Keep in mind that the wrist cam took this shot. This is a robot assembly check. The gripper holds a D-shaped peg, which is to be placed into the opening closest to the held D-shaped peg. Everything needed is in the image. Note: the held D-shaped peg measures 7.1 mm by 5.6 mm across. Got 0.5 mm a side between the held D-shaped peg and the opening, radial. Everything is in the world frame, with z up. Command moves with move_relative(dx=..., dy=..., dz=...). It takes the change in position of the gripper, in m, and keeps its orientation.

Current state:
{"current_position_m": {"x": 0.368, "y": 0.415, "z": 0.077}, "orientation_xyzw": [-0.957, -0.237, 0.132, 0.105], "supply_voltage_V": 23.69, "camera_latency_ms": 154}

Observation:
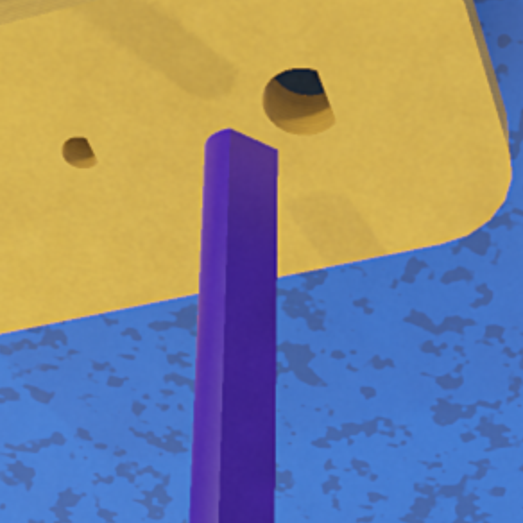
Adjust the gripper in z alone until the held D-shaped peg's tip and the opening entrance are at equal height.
move_relative(dx=0.000, dy=0.000, dz=-0.006)
